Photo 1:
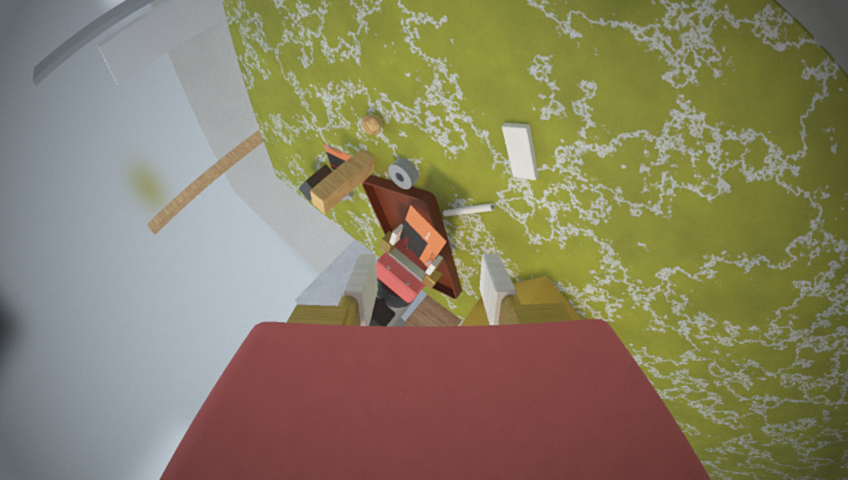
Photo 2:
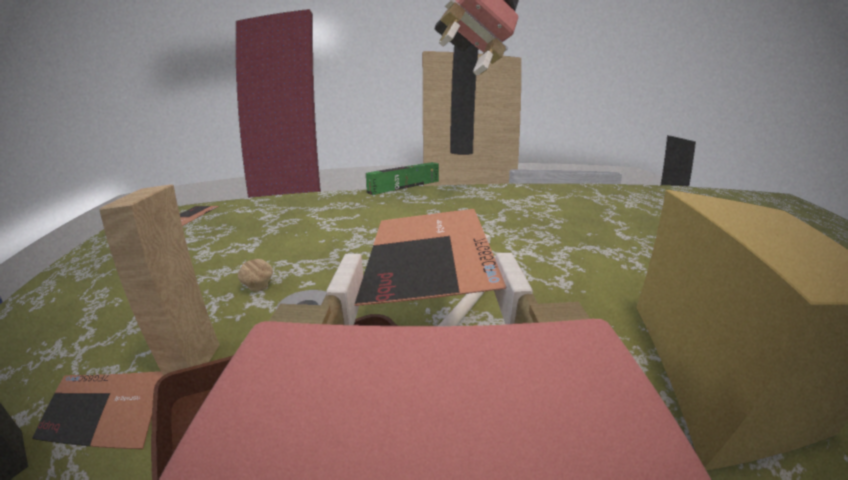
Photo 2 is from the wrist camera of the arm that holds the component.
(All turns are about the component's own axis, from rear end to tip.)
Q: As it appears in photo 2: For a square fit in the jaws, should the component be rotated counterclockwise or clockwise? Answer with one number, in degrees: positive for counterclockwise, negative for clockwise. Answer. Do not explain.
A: -7
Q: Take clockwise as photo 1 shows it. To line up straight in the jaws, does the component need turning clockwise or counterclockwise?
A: counterclockwise
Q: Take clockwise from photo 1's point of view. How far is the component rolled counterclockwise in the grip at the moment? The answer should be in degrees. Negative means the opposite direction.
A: -7
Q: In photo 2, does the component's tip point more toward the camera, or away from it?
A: away
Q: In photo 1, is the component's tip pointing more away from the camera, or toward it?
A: toward
